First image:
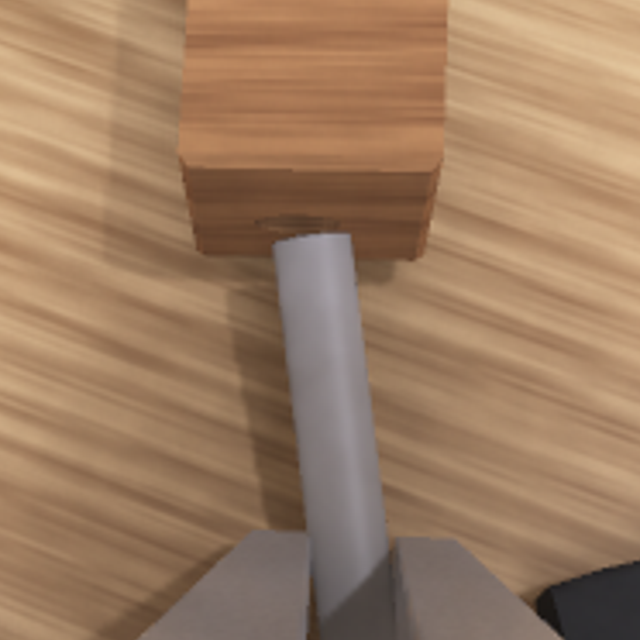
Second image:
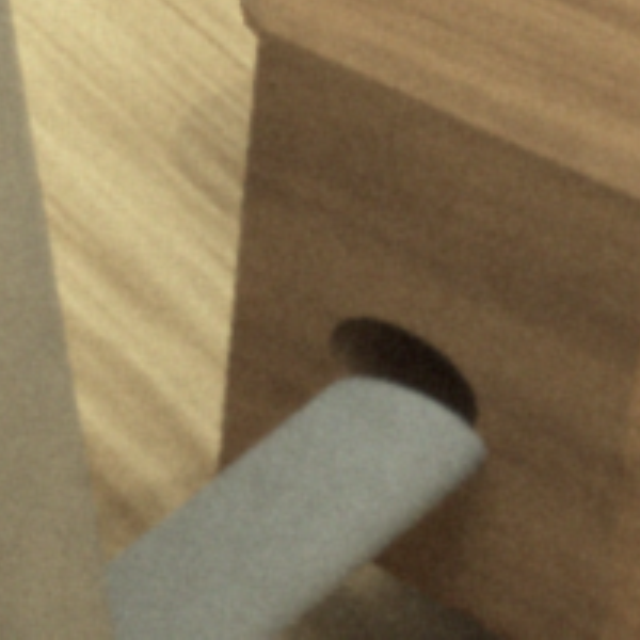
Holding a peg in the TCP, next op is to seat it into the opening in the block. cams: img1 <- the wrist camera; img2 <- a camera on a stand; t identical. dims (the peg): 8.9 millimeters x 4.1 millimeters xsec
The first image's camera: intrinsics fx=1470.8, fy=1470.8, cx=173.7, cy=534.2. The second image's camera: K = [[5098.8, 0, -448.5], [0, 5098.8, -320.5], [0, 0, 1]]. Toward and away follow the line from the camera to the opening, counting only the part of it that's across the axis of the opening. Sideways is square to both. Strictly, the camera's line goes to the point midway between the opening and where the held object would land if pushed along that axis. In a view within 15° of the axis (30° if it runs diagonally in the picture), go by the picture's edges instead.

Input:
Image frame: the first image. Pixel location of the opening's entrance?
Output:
[298, 224]
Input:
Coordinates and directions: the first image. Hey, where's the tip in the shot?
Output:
[311, 237]
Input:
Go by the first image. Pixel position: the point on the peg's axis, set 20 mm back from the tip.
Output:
[332, 414]
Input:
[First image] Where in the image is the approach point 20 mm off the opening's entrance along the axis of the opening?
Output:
[289, 396]
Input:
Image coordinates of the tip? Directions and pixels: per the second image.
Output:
[409, 423]
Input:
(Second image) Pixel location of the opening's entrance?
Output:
[402, 376]
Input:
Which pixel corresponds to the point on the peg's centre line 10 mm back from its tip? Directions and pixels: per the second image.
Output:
[285, 523]
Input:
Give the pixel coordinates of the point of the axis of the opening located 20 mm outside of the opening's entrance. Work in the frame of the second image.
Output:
[96, 482]
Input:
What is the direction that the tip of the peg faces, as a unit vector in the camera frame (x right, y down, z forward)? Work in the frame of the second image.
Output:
[0.67, -0.37, 0.64]
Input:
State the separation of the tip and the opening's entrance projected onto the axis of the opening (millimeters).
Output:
0.9
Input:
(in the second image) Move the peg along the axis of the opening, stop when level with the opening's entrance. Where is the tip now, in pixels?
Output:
[422, 418]
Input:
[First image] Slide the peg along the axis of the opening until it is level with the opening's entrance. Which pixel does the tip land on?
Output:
[311, 230]
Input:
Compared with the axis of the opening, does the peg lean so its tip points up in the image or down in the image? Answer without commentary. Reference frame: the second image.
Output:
up
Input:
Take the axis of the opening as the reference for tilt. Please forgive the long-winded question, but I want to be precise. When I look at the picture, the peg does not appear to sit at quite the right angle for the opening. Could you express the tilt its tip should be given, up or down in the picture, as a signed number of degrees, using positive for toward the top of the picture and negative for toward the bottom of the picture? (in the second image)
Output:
-14°
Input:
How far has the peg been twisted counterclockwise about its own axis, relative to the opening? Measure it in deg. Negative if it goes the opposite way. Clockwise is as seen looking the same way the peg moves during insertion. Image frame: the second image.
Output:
0
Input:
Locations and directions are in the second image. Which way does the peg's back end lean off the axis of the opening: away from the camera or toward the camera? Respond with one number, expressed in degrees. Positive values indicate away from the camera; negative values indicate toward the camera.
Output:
-2
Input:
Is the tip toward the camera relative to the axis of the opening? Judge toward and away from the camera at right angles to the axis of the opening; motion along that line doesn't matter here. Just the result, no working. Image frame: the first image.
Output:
no
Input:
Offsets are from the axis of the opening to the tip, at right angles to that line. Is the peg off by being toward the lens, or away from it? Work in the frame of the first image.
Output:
Away from the lens, 1.5 mm.
